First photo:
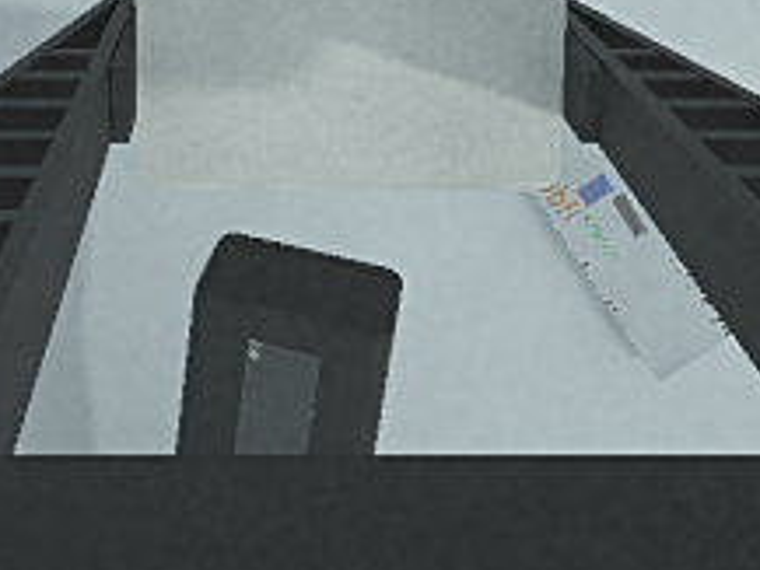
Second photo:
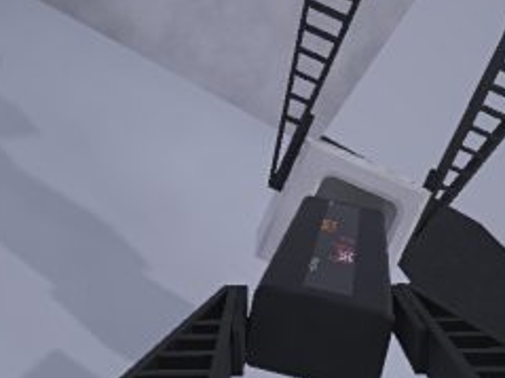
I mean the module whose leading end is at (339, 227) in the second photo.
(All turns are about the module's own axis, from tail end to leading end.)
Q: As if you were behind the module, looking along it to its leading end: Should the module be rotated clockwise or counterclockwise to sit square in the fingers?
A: counterclockwise
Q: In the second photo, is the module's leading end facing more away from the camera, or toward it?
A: away
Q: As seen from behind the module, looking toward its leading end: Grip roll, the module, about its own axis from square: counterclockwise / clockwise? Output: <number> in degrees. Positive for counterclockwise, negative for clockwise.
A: -11
